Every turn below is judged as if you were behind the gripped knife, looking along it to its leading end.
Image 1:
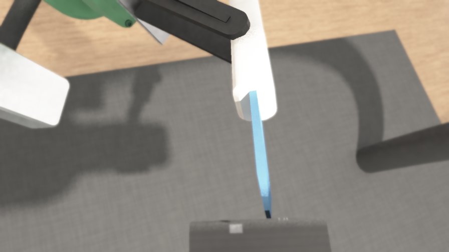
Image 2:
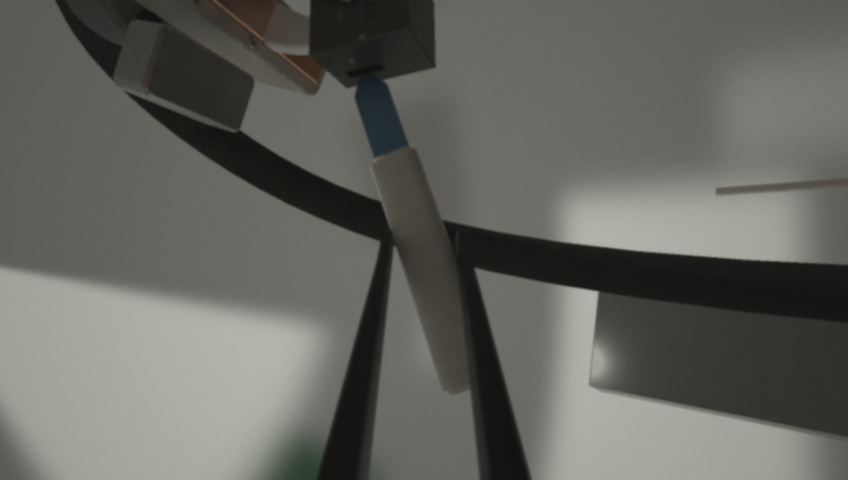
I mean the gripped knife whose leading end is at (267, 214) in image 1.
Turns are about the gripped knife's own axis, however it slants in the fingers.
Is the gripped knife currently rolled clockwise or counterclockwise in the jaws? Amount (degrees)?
11.3° counterclockwise
